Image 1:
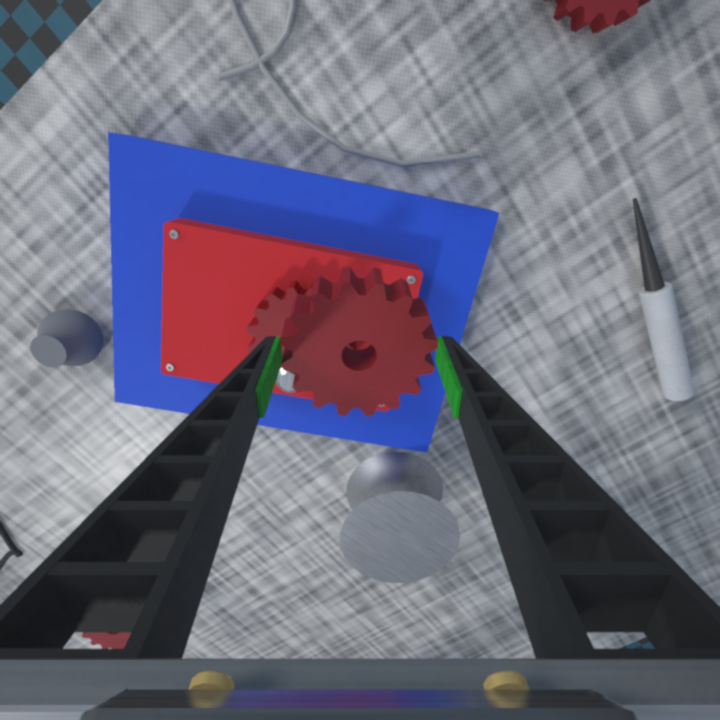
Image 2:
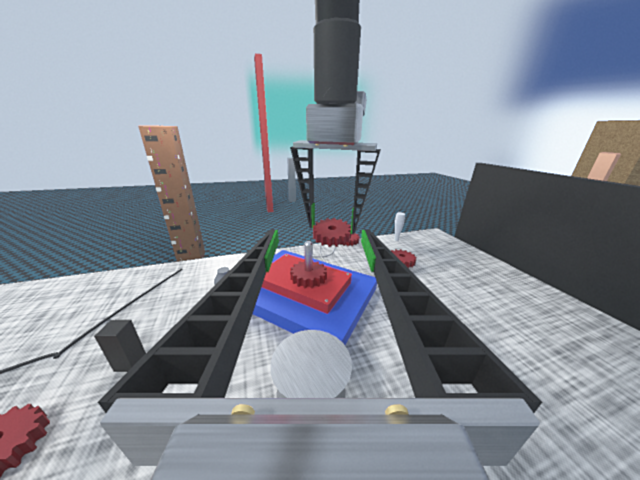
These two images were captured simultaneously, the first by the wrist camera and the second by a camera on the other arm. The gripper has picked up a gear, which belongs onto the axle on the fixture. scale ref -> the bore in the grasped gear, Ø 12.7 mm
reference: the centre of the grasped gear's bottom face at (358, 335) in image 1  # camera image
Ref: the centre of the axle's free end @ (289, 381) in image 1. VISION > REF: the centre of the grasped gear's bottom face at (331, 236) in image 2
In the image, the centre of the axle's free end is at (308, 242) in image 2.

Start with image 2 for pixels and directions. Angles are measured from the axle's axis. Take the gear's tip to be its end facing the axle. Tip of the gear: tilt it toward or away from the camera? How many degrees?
Toward, 9°
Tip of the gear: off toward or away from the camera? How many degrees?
Away, 9°
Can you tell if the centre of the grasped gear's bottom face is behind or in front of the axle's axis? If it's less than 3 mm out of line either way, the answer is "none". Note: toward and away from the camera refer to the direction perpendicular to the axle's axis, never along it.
behind
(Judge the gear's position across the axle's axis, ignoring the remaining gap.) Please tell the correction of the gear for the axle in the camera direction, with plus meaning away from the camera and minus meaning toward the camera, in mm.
-12.5 mm
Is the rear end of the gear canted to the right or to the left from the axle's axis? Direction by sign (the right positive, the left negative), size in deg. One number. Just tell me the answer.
-1
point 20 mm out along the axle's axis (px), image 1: (281, 405)
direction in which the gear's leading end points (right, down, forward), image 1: [-0.03, -0.54, 0.84]
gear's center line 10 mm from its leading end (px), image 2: (332, 230)
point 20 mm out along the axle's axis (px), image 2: (308, 229)
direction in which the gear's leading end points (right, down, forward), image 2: [0.01, 0.82, 0.57]
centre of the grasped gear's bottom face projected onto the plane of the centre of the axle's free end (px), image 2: (331, 239)
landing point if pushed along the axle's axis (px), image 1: (358, 331)
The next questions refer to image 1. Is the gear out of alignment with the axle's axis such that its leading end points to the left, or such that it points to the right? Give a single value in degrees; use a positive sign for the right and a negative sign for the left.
-3
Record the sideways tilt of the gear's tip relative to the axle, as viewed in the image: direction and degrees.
Left, 3°
